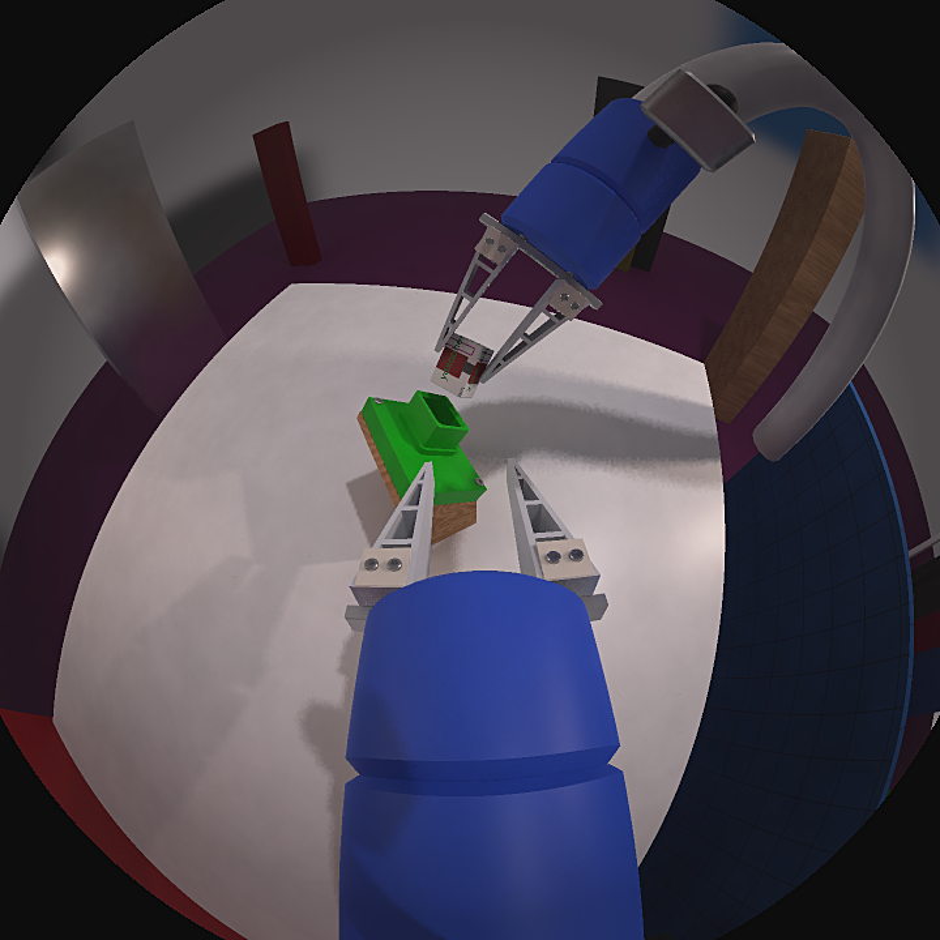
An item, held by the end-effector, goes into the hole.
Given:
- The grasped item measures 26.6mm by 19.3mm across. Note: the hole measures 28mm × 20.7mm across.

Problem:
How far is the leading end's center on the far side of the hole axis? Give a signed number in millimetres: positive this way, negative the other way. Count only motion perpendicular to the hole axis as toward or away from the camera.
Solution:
+9.7
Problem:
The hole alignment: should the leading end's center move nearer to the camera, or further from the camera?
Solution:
nearer
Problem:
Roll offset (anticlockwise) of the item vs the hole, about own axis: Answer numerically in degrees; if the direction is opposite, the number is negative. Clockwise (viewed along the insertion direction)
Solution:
+20
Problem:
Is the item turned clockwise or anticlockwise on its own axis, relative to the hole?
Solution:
anticlockwise
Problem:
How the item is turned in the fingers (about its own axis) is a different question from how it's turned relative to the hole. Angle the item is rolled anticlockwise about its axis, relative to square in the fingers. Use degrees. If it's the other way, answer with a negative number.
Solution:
-29
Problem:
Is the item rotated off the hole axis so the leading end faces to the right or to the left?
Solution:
right
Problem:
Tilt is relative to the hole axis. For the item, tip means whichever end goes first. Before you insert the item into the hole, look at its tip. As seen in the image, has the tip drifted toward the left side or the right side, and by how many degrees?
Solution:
The right side, 11 degrees
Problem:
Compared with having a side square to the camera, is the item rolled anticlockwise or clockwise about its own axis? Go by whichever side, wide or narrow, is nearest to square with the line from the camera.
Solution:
clockwise
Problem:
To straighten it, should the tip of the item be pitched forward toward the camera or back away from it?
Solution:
The tip should be pitched back away from the camera.
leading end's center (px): x=451, y=389
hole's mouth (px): x=443, y=409
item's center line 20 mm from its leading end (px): x=463, y=362
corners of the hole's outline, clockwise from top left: x=422, y=394, x=445, y=398, x=463, y=425, x=440, y=422
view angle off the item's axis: 79 degrees
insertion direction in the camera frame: [-0.56, 0.65, 0.52]
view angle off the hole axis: 64 degrees
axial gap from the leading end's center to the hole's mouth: 11.6 mm
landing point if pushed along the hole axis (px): x=442, y=402
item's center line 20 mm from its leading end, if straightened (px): x=467, y=366
